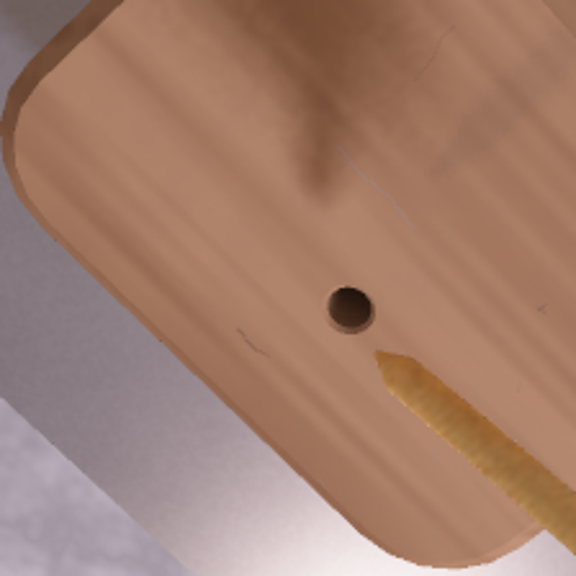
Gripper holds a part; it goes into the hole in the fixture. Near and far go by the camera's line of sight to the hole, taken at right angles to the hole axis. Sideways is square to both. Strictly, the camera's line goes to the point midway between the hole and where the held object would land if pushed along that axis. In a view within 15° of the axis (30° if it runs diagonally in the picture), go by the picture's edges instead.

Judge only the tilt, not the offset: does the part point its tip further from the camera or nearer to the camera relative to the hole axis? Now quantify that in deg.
17 deg further
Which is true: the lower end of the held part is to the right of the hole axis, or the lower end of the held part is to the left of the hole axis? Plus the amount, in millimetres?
3.5 mm right
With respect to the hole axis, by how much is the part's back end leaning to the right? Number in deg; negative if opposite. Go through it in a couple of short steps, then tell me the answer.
Tip at (376, 353)
20 mm back along its center line: (500, 459)
If it were straight, that would be at (322, 483)
The difference has a component of 154.2 px to the right
At about 15.04 px/mm, that's 154.2 / 15.04 = 10.3 mm
Its back end leans asin(10.3 / 20) = 31° that way, so its tip points to the left
Answer: 31
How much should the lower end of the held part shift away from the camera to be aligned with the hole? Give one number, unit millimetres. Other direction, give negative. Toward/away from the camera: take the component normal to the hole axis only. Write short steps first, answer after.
Tip at (376, 353), hole at (348, 309)
Gap along the axis ≈ 11.5 mm
Pushed straight in, it lands at (401, 294)
Its miss has a component of 35.7 px nearer to the camera
Scale that way ≈ 10.91 px/mm
Offset = 35.7 / 10.91 = 3.3 mm
Answer: 3.3
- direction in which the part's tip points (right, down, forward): [-0.52, -0.33, 0.79]
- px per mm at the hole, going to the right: 12.2
